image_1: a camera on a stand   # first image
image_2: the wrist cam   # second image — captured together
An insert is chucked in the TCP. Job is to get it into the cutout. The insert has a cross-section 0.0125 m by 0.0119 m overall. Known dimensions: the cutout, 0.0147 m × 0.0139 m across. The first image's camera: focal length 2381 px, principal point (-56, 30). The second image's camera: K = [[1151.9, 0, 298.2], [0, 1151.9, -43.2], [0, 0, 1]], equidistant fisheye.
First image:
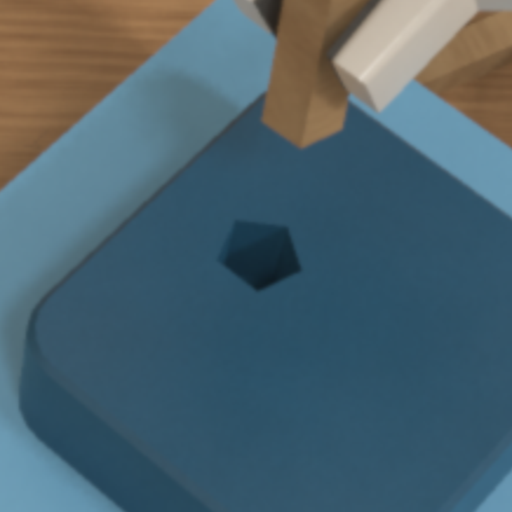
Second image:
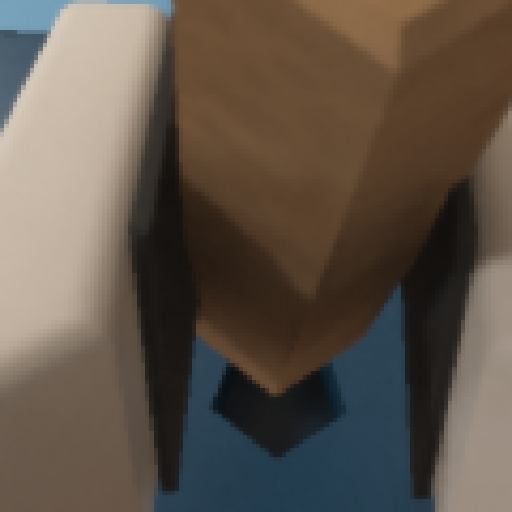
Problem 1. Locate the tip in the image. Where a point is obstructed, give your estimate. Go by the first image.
(301, 118)
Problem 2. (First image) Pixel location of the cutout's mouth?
(259, 253)
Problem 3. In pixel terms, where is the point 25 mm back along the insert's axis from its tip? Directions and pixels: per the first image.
(321, 18)
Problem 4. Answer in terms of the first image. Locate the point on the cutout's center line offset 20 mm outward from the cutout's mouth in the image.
(277, 190)
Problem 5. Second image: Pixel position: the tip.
(277, 310)
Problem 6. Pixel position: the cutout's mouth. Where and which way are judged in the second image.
(279, 389)
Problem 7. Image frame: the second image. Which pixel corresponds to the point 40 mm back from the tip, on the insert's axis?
(333, 102)
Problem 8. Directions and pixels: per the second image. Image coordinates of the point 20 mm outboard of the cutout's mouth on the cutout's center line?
(281, 356)
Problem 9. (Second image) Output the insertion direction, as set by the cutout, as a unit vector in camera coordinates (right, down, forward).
[-0.03, 0.51, 0.86]
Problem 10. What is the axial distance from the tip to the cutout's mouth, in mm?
41.0 mm
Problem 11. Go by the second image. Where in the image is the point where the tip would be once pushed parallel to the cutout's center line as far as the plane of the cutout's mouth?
(274, 393)
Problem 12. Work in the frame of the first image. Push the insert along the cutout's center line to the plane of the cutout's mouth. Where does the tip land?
(263, 253)
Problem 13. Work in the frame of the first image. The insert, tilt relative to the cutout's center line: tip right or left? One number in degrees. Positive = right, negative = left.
2.4
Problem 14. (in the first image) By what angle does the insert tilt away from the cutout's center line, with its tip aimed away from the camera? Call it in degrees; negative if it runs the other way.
-1.4
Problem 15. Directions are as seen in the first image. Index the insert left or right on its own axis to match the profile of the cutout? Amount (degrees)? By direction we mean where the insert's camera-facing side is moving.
0.0°
